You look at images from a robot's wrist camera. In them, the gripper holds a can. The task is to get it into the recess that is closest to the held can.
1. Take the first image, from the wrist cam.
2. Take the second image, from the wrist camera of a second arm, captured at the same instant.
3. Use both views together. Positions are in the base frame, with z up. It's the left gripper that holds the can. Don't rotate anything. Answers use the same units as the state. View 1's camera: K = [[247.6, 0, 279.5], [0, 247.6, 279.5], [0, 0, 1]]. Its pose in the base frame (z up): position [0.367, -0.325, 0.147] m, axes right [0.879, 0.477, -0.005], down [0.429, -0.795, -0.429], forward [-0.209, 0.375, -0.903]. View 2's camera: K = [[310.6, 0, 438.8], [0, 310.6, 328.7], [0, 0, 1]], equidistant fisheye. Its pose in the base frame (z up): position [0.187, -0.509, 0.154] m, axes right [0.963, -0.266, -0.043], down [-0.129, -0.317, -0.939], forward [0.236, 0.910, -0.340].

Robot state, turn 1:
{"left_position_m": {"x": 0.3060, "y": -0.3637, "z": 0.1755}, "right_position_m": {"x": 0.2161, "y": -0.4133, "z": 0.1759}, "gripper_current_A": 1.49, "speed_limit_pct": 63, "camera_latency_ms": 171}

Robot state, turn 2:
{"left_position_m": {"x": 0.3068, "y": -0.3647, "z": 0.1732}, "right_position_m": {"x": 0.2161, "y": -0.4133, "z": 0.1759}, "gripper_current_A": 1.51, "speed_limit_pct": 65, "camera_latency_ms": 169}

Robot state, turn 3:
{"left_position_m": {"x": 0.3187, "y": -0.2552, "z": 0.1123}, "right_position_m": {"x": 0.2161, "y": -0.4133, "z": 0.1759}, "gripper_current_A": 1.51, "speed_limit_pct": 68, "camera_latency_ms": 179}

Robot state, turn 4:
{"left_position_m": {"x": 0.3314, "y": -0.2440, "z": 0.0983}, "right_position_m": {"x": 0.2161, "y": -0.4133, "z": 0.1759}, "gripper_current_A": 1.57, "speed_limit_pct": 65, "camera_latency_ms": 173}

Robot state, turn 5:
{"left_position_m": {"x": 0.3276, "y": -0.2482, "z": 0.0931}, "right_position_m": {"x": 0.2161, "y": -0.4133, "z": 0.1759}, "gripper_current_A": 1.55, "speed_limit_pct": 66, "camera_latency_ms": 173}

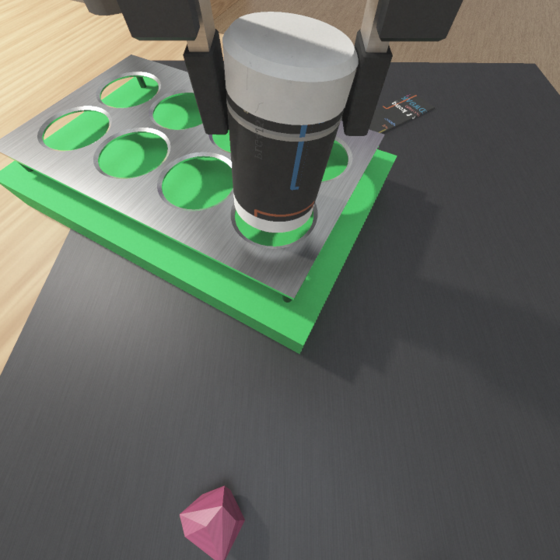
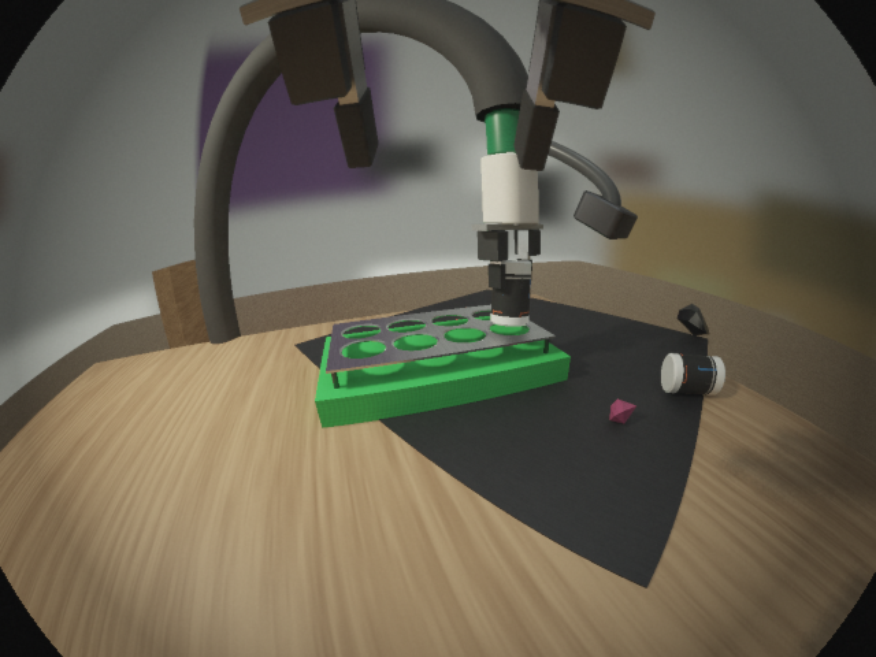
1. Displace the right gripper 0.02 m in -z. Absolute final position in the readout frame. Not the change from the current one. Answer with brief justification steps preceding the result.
Now at {"x": 0.2161, "y": -0.4133, "z": 0.1759}
Move by {"x": 0.0000, "y": 0.0000, "z": -0.0200}
x: 0.2161 + 0.0000 = 0.2161
y: -0.4133 + 0.0000 = -0.4133
z: 0.1759 - 0.0200 = 0.1559
Answer: {"x": 0.2161, "y": -0.4133, "z": 0.1559}
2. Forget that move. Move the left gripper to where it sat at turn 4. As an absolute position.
{"x": 0.3314, "y": -0.2440, "z": 0.0983}
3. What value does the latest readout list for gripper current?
1.55 A
